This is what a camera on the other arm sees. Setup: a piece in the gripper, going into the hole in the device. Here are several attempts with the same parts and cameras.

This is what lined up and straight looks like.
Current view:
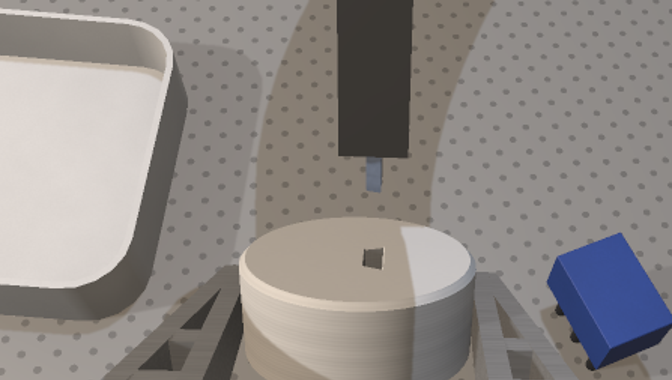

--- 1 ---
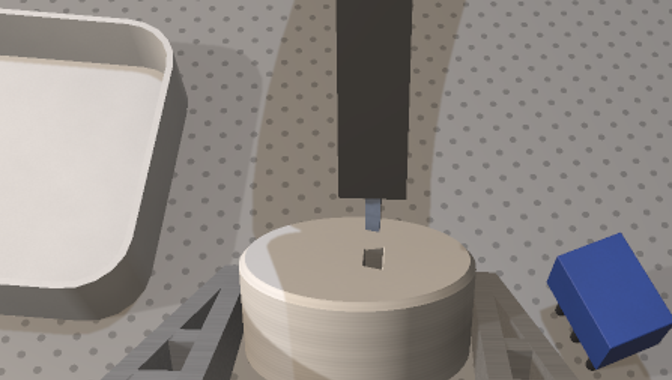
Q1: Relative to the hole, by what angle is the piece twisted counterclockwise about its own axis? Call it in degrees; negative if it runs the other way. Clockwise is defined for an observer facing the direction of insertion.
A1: 0
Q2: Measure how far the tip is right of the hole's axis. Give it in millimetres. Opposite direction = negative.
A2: -0.1
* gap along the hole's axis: 5.8 mm

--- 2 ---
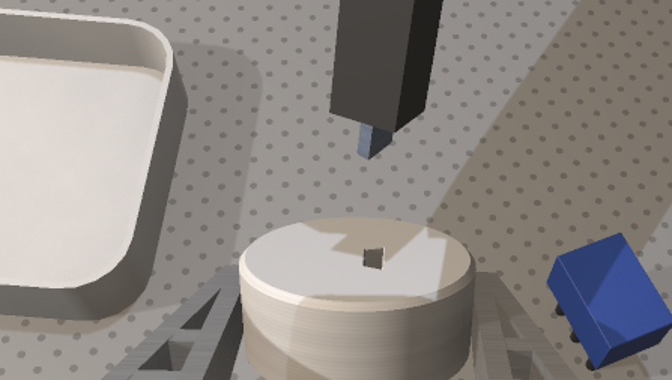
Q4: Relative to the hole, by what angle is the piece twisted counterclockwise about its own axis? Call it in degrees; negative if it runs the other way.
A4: -22
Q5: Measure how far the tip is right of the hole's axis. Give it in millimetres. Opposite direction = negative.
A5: -0.2
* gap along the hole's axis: 17.7 mm

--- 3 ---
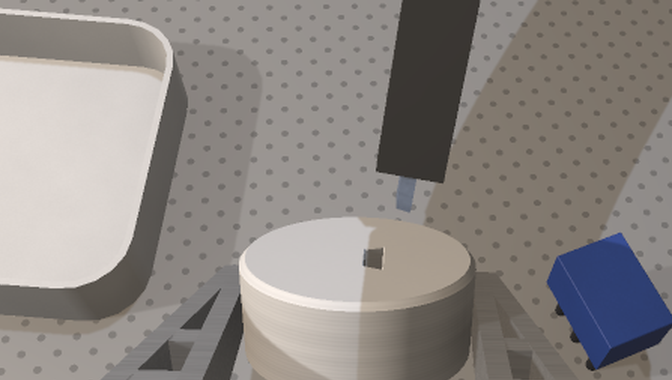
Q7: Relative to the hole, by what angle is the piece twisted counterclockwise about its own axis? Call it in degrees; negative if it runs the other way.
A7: 0
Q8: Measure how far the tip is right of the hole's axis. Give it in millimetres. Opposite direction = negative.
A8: 4.4
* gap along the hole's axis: 9.1 mm

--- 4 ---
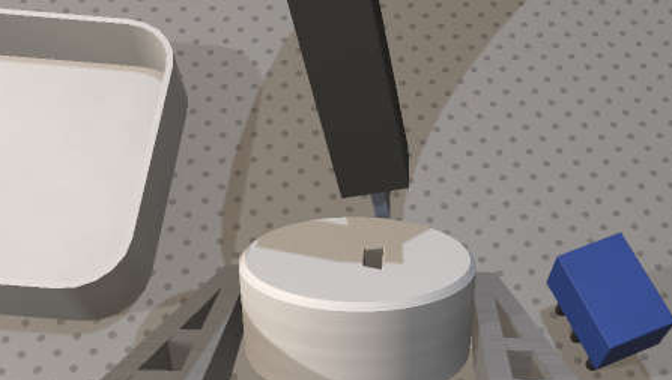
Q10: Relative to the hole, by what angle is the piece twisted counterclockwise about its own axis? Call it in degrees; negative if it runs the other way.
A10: -1
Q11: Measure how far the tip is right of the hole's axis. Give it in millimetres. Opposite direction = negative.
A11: 1.5
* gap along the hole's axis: 8.7 mm

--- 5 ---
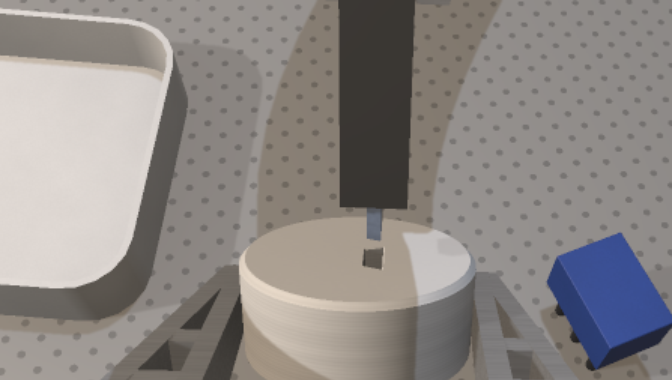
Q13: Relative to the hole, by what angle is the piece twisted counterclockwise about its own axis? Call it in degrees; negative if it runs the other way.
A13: 0
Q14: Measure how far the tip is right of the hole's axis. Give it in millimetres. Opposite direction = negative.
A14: 0.1
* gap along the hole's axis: 4.3 mm

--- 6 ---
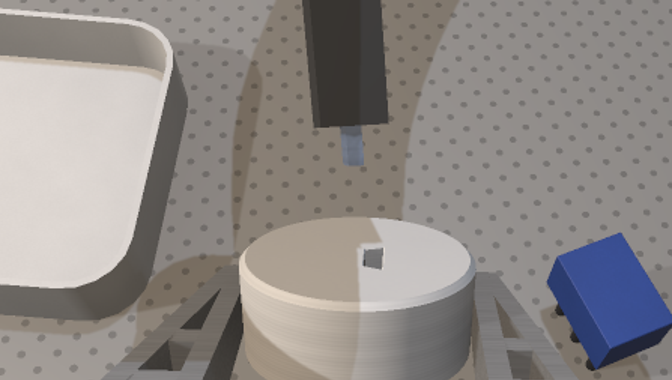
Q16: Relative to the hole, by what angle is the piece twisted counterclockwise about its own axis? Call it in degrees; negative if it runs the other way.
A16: 12
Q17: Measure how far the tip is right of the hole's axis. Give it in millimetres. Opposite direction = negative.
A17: -3.3
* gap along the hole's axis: 14.3 mm

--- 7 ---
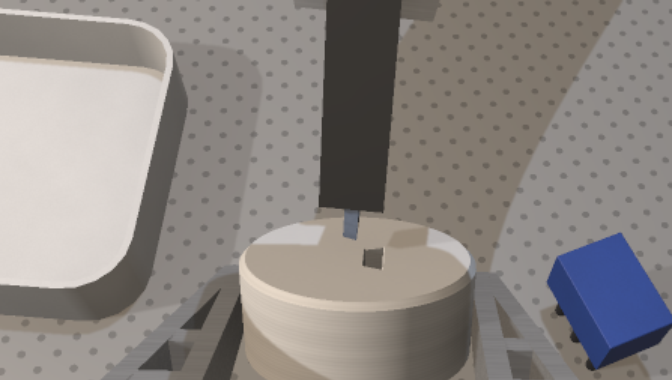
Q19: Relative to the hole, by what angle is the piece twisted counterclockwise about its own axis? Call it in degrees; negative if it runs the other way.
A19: 0
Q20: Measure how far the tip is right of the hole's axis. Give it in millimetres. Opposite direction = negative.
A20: -3.6
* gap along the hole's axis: 2.8 mm
